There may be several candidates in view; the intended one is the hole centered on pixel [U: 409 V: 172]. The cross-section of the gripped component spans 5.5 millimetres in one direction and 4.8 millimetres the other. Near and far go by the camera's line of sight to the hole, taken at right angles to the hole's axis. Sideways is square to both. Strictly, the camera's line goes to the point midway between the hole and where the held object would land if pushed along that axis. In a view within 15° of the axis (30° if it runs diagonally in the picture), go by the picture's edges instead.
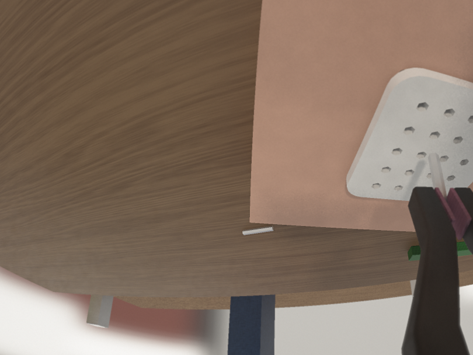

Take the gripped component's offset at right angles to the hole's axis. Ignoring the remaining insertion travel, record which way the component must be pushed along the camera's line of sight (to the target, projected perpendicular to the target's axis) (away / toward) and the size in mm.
Away, 20.5 mm
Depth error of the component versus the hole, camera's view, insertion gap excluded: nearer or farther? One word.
nearer
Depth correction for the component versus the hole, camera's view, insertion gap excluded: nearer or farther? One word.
farther
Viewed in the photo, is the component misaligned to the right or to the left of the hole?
Right
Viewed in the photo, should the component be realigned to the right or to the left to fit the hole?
Left
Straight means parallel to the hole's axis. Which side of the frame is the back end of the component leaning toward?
Left
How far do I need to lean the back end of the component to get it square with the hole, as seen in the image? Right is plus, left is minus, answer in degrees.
6°
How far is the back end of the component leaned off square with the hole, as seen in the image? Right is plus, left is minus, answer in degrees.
-6°
